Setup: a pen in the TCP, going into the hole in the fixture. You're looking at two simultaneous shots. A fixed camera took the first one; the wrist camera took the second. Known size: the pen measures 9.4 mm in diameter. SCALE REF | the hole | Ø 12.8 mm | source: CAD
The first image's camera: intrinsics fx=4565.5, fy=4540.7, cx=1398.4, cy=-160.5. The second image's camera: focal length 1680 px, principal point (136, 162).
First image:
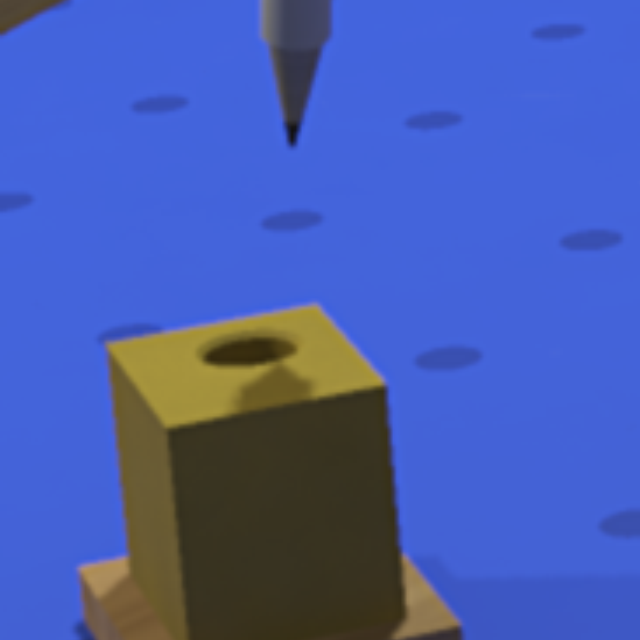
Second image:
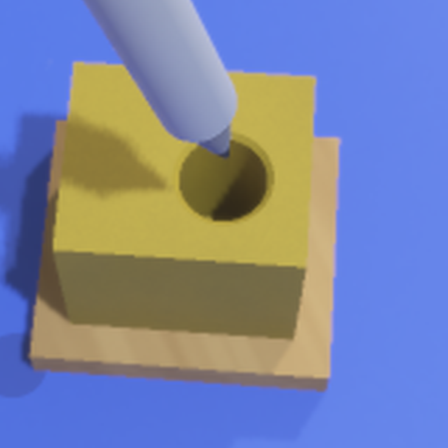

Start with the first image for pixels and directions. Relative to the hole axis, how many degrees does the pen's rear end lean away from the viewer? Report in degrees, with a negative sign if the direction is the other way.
-11
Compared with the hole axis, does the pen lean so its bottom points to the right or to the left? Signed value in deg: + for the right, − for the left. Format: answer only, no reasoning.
-6
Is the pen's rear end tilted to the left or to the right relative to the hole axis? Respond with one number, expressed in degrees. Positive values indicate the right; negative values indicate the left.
6
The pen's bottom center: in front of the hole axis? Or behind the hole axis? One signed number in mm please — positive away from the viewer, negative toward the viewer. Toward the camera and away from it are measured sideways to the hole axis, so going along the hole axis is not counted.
2.4
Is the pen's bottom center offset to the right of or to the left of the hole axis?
Right
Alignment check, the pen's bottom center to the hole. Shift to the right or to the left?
Left
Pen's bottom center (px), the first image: (292, 146)
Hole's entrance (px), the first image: (249, 348)
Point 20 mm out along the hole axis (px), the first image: (236, 211)
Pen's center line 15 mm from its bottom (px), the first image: (295, 49)
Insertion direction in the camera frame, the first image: [0.02, 0.97, 0.26]
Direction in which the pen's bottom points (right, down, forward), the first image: [-0.13, 0.91, 0.40]
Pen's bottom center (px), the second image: (225, 155)
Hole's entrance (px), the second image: (223, 177)
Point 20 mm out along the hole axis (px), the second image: (225, 119)
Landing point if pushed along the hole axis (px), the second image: (222, 233)
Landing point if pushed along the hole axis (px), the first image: (309, 335)
